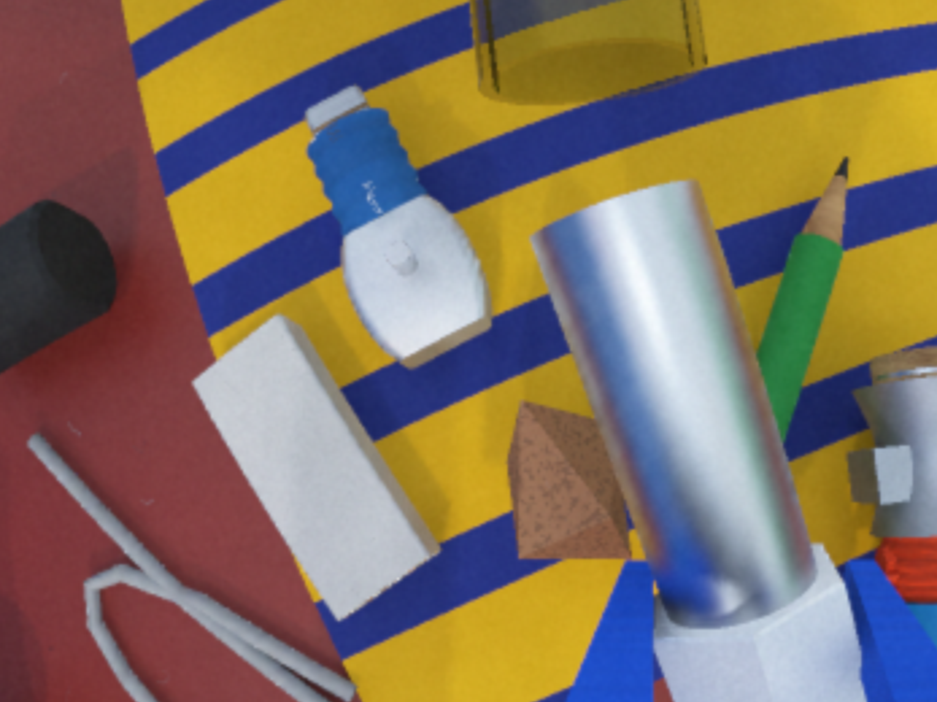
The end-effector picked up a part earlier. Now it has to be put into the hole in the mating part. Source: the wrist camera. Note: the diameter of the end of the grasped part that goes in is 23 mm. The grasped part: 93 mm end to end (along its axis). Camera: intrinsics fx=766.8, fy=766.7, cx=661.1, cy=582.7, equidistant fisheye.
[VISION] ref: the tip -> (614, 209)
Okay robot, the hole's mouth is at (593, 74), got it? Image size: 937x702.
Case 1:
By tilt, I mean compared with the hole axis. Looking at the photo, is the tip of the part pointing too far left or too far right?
It's pointing too far left.
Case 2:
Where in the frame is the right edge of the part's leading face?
(698, 182)
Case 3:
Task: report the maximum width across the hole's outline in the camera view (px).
201 px
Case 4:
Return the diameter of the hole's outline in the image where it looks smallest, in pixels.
54 px
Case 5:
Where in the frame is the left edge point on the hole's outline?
(494, 90)
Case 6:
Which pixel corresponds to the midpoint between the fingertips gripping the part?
(749, 579)
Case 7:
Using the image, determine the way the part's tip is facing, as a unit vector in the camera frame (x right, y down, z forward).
[-0.32, -0.88, -0.36]
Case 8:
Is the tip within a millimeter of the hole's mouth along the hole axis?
no
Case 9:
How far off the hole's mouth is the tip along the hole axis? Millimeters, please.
18.3 mm
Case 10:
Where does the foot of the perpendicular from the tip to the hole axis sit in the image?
(610, 208)
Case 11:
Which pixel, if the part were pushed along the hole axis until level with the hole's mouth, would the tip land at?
(597, 78)
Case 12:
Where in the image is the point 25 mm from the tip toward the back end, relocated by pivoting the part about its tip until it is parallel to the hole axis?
(637, 394)
